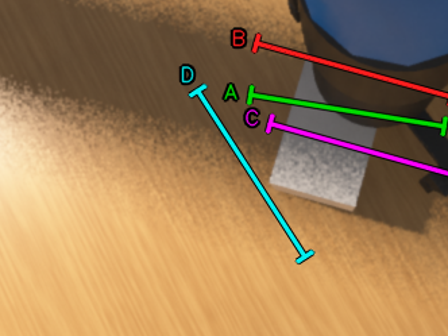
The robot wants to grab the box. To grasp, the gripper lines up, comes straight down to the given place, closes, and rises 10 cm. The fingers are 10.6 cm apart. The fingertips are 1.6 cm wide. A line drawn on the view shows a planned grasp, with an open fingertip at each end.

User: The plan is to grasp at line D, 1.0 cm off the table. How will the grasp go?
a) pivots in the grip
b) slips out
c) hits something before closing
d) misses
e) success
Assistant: b
